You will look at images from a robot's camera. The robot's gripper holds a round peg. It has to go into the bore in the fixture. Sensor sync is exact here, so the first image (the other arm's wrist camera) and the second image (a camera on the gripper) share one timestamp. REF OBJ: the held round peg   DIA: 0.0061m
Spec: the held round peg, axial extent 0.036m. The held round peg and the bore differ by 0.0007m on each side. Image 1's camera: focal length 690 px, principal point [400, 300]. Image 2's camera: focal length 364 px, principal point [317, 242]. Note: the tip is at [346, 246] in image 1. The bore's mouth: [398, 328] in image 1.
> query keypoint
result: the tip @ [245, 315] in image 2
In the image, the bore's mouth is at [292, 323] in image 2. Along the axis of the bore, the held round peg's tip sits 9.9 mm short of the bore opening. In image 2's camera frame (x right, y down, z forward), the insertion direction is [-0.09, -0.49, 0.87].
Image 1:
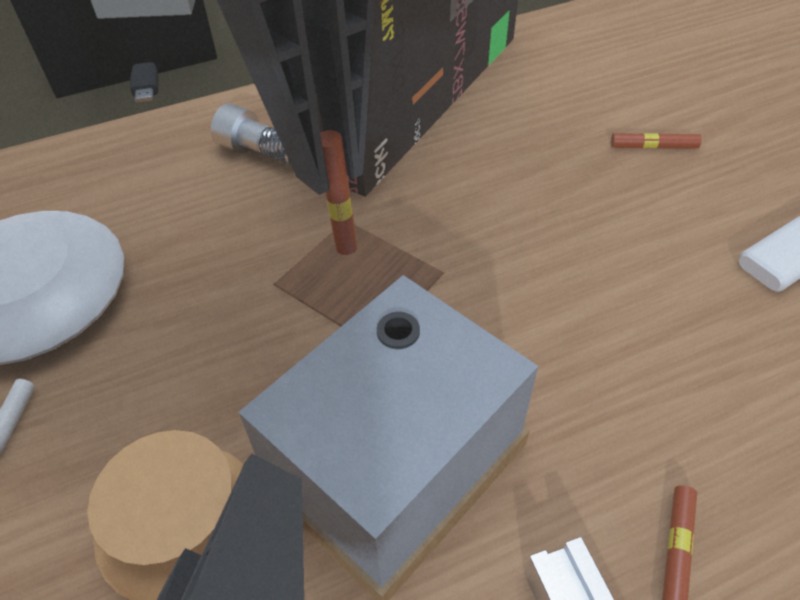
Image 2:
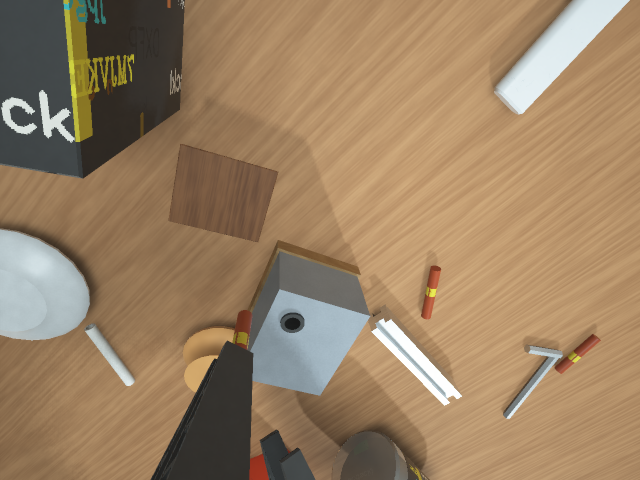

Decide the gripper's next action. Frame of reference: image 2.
Move the round peg 0.021 m right and 0.013 m farther from the camera. Then slide it straight in.
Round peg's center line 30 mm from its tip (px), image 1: [331, 159]
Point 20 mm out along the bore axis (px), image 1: [396, 278]
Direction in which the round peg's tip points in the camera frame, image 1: [0.06, 0.63, 0.77]
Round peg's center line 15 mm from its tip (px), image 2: [240, 341]
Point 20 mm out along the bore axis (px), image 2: [293, 356]
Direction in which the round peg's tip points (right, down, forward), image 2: [-0.05, -0.50, 0.86]
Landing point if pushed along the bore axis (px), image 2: [247, 300]
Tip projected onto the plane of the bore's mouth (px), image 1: [349, 271]

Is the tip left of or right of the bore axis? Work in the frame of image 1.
Left

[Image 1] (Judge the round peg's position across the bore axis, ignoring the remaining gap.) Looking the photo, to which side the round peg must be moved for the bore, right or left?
Right
